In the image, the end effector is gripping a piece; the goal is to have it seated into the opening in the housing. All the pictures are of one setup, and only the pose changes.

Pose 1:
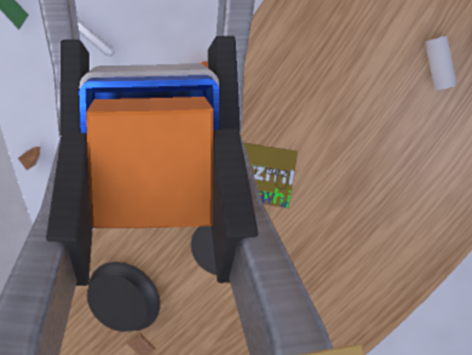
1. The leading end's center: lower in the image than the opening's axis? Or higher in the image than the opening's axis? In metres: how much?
0.0000 m

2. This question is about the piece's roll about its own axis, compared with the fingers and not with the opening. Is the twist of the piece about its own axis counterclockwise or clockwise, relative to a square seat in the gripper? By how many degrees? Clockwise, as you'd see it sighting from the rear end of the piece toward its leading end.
0°

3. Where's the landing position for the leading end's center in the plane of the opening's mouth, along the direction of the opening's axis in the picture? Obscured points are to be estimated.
(150, 148)

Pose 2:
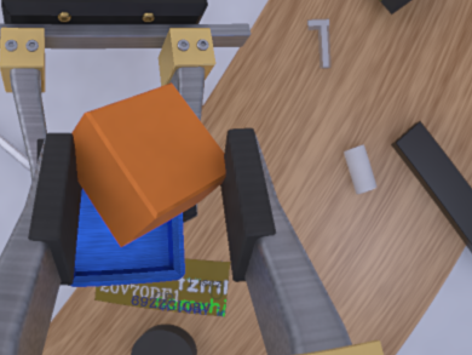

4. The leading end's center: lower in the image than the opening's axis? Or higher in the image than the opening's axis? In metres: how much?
higher, 0.0168 m

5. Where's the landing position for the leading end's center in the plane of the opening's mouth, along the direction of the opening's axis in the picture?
(119, 176)

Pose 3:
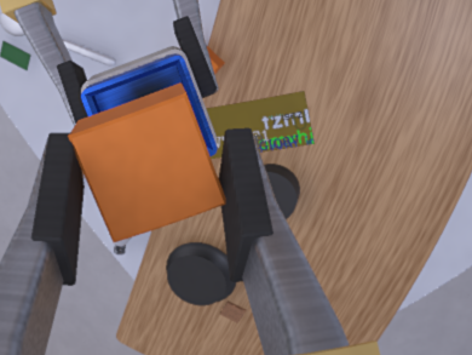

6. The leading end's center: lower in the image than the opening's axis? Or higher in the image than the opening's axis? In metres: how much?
higher, 0.0006 m

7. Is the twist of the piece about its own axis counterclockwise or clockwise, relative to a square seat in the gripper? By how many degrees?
counterclockwise, 19°

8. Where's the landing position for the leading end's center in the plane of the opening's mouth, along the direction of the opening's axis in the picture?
(148, 122)

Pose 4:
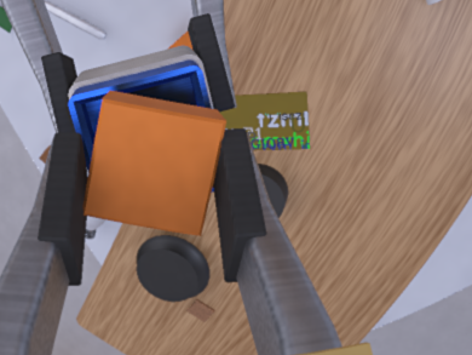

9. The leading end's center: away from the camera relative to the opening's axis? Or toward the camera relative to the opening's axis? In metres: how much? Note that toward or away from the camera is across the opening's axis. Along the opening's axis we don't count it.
away, 0.0007 m

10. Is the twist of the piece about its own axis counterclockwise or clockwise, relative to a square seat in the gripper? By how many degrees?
clockwise, 12°

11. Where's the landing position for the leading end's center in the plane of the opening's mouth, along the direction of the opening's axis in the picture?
(152, 147)

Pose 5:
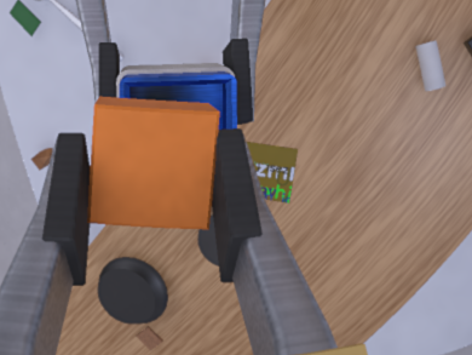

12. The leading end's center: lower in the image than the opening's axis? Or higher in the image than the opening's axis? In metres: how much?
higher, 0.0007 m

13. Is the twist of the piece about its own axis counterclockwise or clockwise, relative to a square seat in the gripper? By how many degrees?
clockwise, 5°

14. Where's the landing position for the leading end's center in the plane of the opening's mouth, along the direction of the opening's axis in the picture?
(149, 132)

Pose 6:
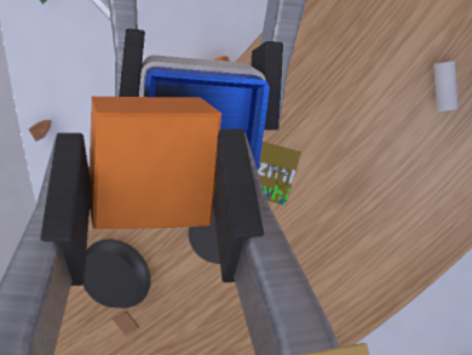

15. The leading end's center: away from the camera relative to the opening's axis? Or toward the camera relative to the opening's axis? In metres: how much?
toward, 0.0046 m

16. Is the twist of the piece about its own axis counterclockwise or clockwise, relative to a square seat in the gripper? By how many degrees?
clockwise, 4°

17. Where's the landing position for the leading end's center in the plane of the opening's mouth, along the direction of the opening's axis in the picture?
(144, 132)

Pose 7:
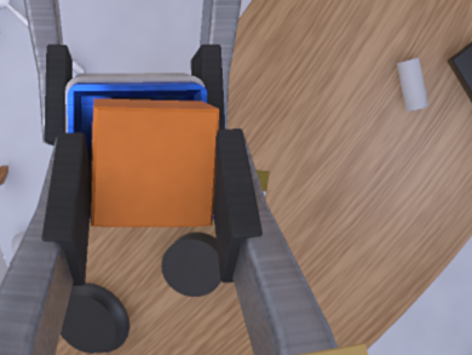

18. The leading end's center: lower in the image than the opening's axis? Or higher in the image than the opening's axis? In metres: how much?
higher, 0.0004 m

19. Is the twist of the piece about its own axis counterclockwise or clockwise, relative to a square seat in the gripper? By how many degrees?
clockwise, 4°

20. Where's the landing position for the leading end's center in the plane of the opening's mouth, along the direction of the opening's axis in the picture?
(145, 152)

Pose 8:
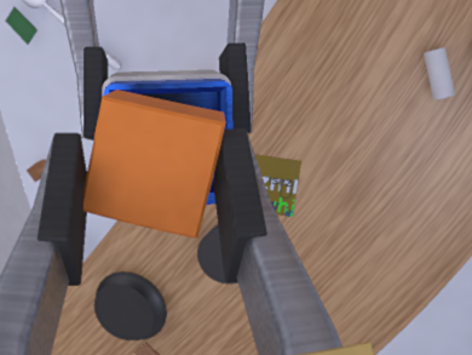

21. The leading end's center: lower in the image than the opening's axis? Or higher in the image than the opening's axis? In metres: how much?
higher, 0.0011 m

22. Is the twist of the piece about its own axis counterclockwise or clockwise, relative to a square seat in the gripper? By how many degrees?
clockwise, 13°

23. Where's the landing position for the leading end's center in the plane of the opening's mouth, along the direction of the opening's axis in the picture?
(158, 142)
